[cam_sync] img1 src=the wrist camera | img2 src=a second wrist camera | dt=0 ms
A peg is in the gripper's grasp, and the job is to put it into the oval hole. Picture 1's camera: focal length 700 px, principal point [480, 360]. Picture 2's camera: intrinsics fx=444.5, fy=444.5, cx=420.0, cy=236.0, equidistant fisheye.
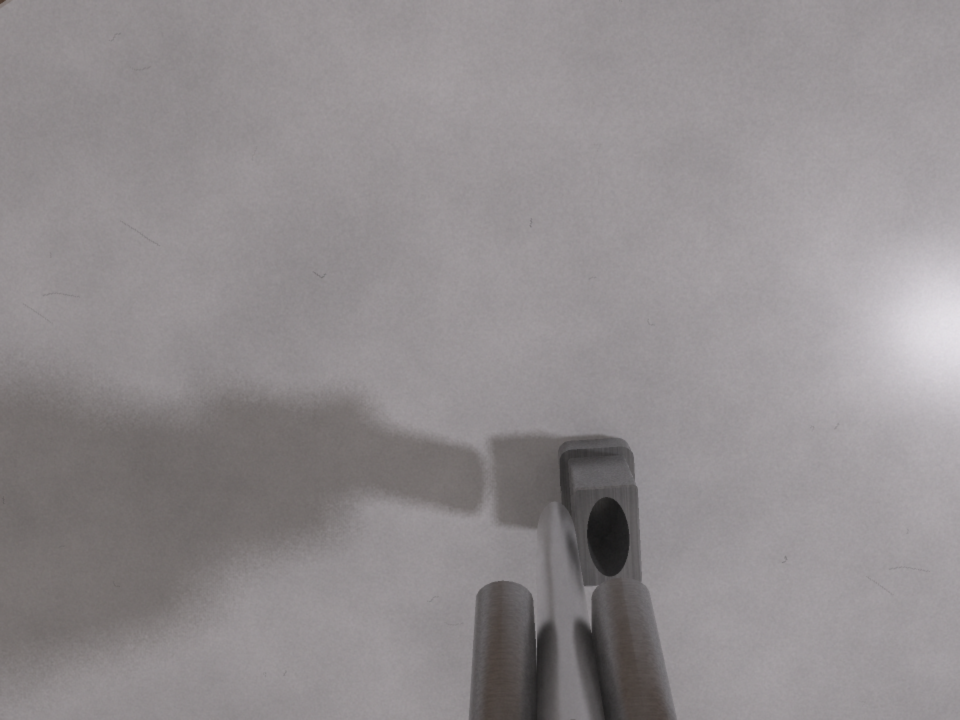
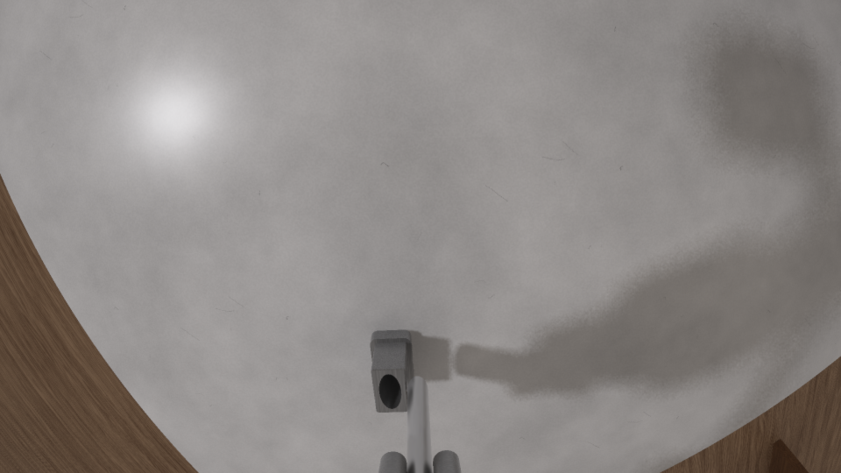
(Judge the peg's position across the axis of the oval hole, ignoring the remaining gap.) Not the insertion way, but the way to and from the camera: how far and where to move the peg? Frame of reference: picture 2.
1.0 mm farther from the camera

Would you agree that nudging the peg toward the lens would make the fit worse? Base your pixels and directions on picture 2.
Yes

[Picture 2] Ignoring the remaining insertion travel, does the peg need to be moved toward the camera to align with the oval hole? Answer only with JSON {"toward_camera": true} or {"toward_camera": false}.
{"toward_camera": false}

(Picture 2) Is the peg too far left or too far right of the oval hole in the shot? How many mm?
Right, 10.5 mm

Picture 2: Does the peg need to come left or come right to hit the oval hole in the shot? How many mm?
Left, 10.5 mm

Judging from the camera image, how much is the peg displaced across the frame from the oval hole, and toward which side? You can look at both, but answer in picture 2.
10.5 mm toward the right

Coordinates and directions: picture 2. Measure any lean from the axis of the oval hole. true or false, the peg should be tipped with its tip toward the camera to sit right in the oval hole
false
